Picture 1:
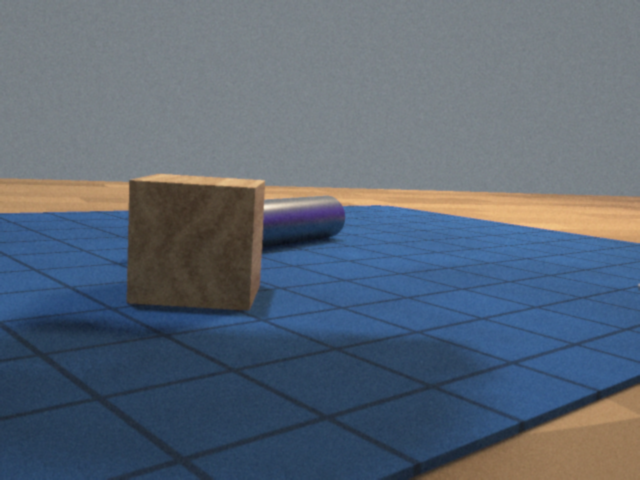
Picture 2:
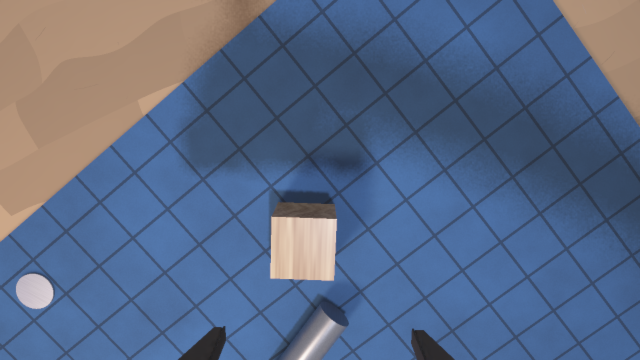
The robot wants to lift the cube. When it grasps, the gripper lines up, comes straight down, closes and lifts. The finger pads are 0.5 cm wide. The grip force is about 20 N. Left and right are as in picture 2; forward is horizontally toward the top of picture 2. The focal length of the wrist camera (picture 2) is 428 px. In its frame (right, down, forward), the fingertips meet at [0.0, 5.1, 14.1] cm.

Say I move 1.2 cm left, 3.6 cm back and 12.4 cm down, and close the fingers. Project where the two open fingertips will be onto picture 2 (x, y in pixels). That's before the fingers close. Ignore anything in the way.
[251, 282] and [348, 283]

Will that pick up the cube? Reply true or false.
false

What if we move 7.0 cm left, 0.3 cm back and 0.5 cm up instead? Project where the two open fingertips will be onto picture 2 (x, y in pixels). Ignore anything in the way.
[3, 349] and [194, 352]

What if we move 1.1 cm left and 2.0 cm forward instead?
[189, 276] and [379, 279]

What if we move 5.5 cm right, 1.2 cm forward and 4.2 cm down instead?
[377, 255] and [522, 257]
